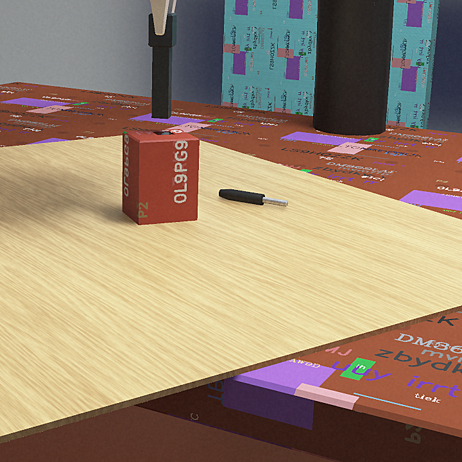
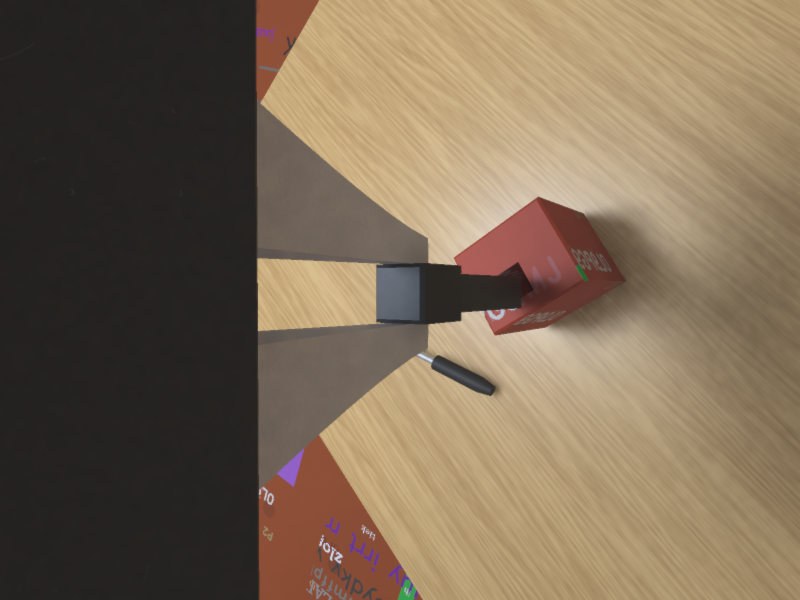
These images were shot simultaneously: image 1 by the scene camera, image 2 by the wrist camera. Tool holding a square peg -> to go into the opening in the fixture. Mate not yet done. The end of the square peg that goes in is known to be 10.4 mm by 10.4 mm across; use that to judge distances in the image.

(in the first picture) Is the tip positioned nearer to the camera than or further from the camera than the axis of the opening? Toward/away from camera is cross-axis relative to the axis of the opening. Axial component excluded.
Further
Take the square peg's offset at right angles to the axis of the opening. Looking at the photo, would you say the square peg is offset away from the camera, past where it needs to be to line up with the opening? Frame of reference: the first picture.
Yes
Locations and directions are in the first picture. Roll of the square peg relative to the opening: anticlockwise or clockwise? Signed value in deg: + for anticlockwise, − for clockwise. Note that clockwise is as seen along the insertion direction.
-31
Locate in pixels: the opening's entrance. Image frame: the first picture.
(163, 133)
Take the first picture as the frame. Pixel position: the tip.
(161, 117)
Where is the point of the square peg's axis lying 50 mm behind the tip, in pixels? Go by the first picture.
(162, 35)
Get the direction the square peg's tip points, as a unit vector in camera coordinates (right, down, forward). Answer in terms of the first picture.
[-0.03, 0.96, 0.29]
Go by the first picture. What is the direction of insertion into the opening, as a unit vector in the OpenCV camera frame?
[-0.03, 0.96, 0.29]
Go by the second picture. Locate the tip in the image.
(507, 292)
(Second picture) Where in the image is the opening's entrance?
(512, 284)
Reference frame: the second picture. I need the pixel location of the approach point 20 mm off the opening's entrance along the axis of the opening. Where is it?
(487, 283)
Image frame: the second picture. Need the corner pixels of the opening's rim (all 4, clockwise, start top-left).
(492, 278), (518, 261), (534, 289), (507, 306)
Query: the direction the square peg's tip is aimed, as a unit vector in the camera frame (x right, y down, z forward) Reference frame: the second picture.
[0.57, -0.02, 0.82]
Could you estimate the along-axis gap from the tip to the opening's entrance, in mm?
9.4 mm
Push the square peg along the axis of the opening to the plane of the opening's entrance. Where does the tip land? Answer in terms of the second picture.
(518, 292)
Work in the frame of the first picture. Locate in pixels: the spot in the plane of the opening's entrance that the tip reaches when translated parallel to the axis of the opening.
(161, 132)
